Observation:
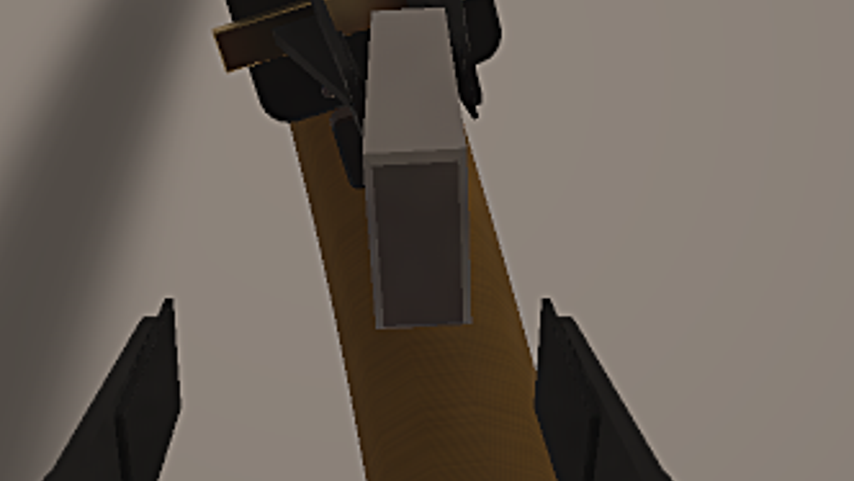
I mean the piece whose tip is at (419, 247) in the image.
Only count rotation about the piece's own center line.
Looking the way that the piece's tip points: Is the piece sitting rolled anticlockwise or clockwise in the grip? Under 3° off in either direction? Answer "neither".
anticlockwise
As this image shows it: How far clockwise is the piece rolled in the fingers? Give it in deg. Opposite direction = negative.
12
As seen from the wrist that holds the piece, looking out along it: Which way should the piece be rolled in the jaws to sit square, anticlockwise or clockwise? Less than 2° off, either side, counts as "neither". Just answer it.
clockwise
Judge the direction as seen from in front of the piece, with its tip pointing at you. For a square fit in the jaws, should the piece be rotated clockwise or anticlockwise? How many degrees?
anticlockwise, 12°
